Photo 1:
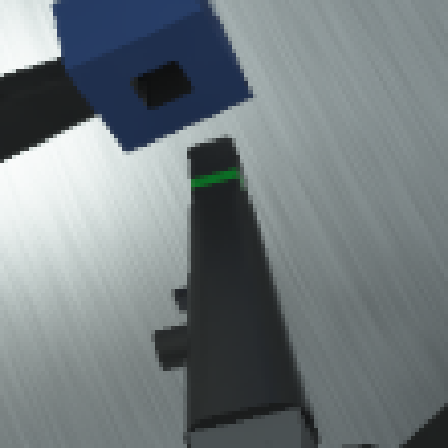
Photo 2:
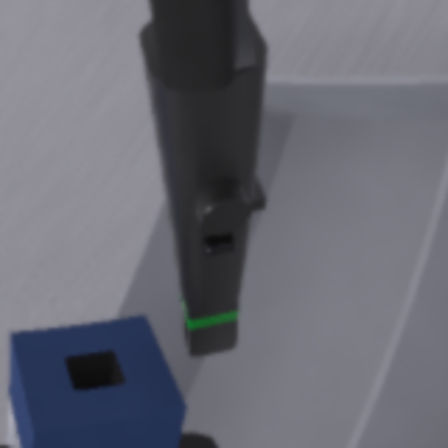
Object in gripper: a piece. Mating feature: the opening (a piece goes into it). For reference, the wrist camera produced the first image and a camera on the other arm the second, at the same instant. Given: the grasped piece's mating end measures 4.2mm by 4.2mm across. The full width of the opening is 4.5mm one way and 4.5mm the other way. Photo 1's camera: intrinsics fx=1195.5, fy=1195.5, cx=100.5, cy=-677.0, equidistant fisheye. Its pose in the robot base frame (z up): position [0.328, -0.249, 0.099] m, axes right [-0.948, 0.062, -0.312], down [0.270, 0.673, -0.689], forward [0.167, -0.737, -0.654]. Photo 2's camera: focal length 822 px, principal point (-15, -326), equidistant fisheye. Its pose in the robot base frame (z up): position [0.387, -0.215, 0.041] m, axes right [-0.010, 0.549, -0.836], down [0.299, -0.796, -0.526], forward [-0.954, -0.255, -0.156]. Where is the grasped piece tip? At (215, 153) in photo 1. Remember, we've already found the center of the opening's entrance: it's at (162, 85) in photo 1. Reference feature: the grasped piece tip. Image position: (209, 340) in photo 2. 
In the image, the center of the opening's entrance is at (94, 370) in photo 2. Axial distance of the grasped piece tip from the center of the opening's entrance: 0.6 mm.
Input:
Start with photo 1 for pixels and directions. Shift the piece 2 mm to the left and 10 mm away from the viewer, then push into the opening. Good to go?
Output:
Not yet. That move goes the wrong way. Tilt the piece's back end 8° to the right and 9° away from the viewer, pivoting on its tip. Twist it 8° anticlockwise, as seen from its back end. Move the piece 2 mm to the left and 10 mm toward the viewer. Then slide it straight in.

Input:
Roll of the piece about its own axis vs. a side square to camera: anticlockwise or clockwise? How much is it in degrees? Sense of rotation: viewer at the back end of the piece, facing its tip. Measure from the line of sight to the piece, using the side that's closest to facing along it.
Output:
Can't tell exactly from this view: probably between 4° clockwise and 25° anticlockwise. A closer look or another angle would help.
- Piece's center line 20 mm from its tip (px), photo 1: (234, 301)
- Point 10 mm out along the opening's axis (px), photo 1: (188, 162)
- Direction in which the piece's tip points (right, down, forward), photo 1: [0.01, 0.01, 1.00]
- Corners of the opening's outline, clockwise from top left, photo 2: (63, 356), (114, 349), (127, 383), (73, 392)
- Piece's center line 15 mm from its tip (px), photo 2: (208, 238)
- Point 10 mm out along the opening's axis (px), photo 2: (102, 294)
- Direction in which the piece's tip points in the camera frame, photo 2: [0.15, 0.98, 0.13]
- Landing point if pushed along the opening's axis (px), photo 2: (208, 344)
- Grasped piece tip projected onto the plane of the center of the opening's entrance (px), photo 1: (213, 148)

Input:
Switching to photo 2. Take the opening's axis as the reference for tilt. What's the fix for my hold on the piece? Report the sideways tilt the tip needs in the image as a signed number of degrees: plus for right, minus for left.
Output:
-7°

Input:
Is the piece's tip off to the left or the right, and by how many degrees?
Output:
The right, 7°
